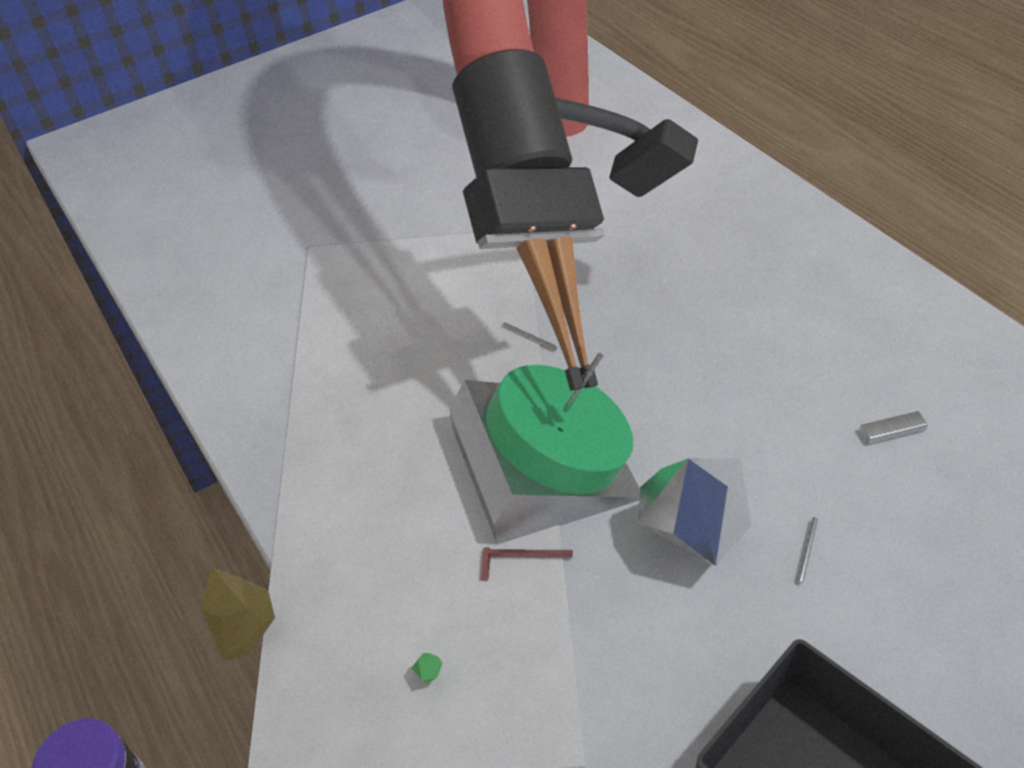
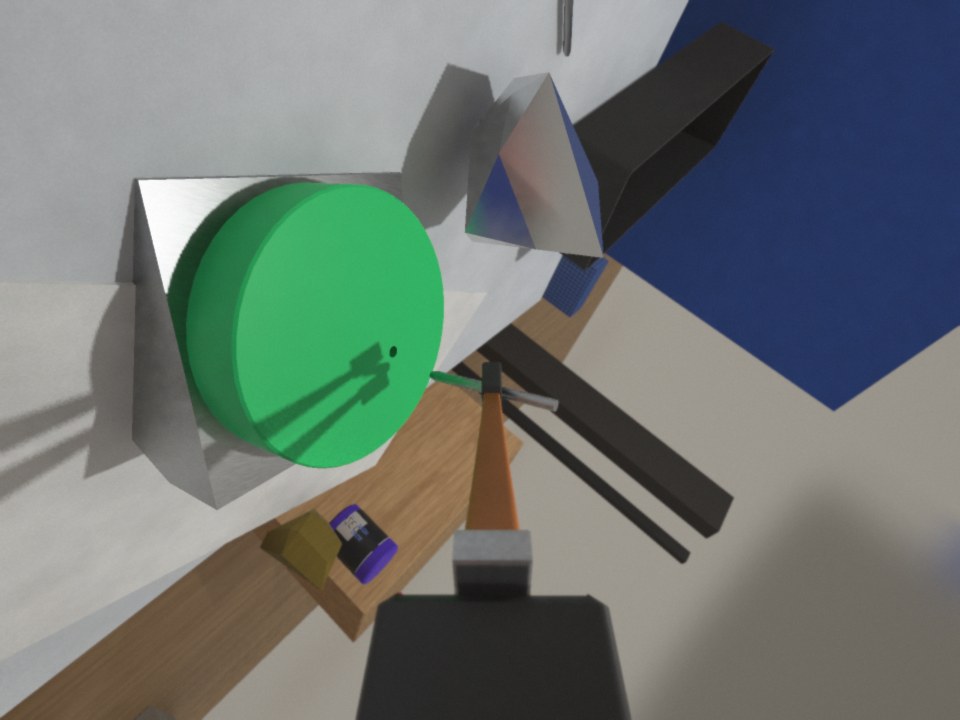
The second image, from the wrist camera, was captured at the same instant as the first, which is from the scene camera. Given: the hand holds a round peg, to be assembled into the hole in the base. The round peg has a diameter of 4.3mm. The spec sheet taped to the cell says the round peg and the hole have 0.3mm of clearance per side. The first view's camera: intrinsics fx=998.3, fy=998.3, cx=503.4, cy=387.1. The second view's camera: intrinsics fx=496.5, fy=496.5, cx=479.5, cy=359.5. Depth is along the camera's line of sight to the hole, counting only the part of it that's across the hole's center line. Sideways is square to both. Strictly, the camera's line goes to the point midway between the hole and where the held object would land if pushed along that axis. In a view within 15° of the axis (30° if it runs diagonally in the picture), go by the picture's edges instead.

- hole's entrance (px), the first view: [560, 429]
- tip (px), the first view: [564, 410]
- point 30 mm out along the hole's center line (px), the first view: [579, 399]
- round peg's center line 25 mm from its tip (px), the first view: [581, 385]
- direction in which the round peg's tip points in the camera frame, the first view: [-0.40, 0.70, 0.59]
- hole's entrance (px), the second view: [393, 351]
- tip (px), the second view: [431, 374]
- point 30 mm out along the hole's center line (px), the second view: [453, 366]
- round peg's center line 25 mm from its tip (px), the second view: [485, 388]
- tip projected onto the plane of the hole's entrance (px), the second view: [395, 365]
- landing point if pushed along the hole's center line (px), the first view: [553, 429]

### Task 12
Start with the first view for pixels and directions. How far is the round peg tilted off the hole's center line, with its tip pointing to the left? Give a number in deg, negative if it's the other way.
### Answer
1

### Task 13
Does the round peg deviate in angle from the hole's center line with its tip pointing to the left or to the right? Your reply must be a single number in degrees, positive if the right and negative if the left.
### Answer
-1

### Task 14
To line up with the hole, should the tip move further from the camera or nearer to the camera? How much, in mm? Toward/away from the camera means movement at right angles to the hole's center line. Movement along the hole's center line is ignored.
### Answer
5 mm further

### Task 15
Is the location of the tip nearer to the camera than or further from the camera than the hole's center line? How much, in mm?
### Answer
5 mm nearer

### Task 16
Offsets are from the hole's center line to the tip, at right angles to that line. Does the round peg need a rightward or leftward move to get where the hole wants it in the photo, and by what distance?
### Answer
Rightward, 4 mm

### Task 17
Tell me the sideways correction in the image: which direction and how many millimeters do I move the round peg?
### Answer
Right, 4 mm
